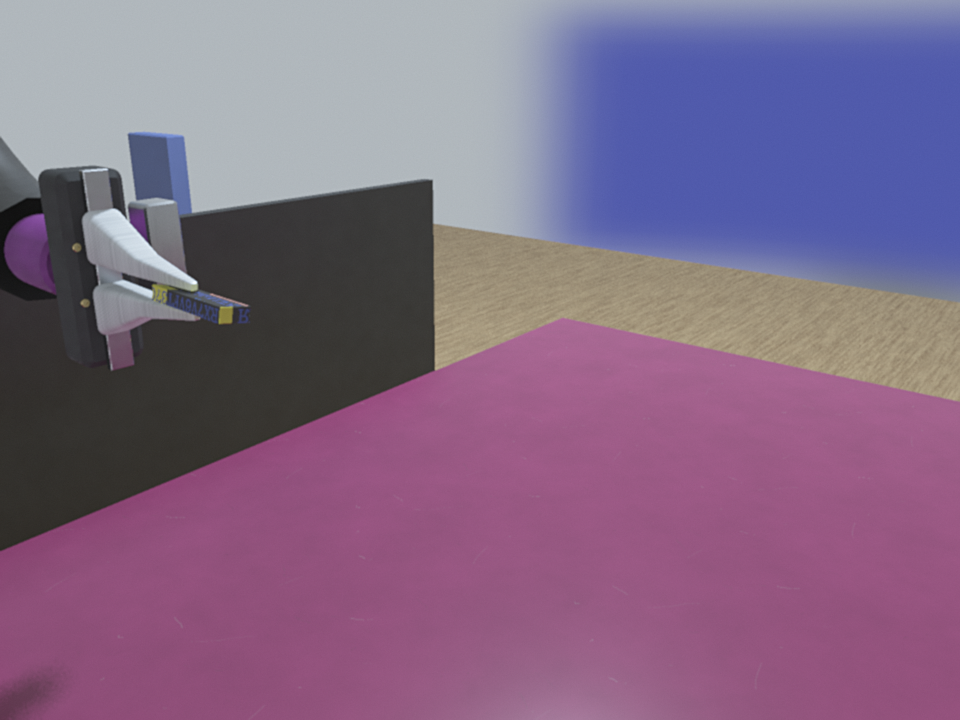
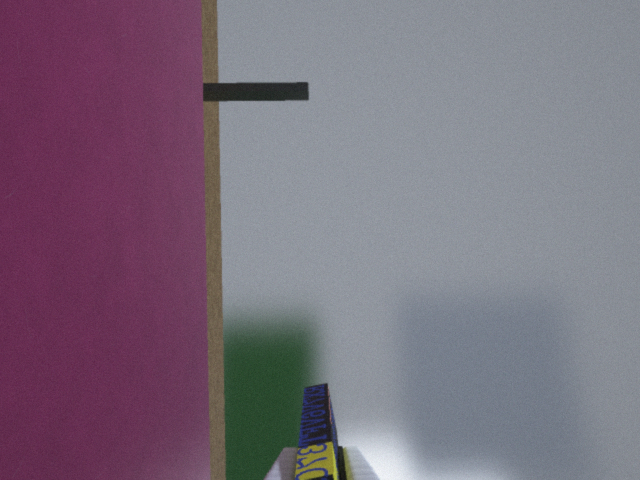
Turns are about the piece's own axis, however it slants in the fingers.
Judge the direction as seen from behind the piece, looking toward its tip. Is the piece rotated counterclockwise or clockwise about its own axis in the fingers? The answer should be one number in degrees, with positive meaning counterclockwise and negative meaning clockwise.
10
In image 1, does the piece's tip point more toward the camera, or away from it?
toward
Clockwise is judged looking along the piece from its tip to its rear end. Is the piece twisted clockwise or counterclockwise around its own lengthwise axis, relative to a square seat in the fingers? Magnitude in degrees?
clockwise, 10 degrees
